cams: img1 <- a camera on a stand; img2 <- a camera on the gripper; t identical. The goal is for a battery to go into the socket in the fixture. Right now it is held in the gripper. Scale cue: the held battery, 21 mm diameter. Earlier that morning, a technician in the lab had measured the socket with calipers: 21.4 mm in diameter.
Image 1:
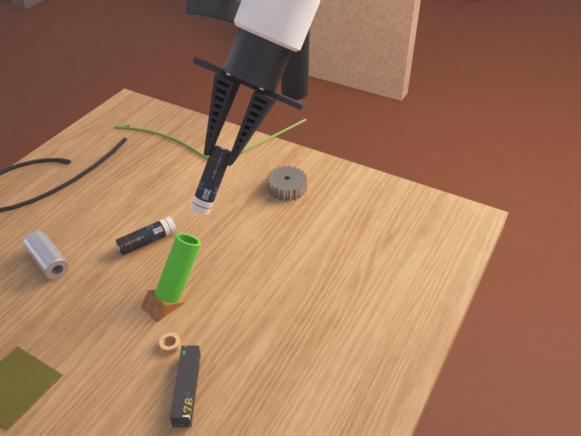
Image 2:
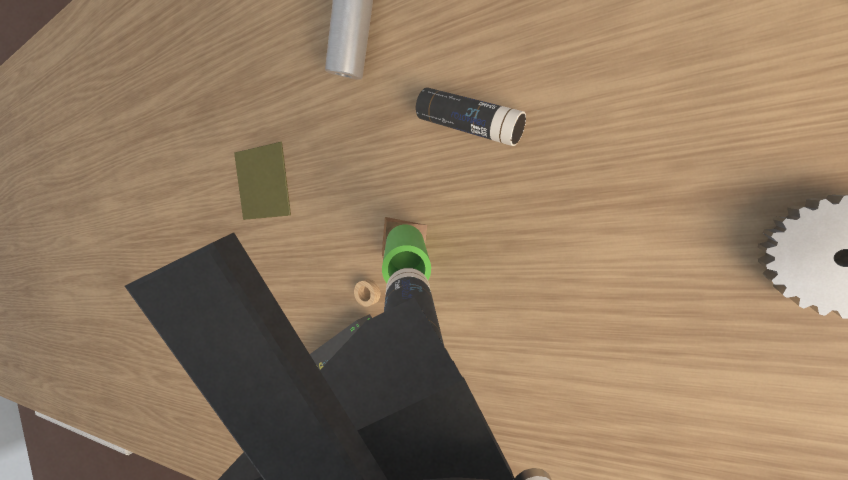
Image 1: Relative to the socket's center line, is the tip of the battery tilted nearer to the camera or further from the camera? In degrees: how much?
0°
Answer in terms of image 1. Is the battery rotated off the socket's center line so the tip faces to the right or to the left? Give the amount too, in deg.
0°
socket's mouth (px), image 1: [188, 239]
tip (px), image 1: [199, 210]
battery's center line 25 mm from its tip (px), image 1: [207, 188]
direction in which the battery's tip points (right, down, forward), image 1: [-0.38, 0.89, 0.27]
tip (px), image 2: [408, 288]
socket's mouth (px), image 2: [406, 269]
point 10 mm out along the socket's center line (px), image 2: [406, 274]
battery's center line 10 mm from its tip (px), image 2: [408, 295]
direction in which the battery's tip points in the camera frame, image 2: [-0.07, -0.21, 0.97]
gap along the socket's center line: 34.7 mm
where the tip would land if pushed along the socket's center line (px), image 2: [406, 269]
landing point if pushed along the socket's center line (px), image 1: [188, 239]
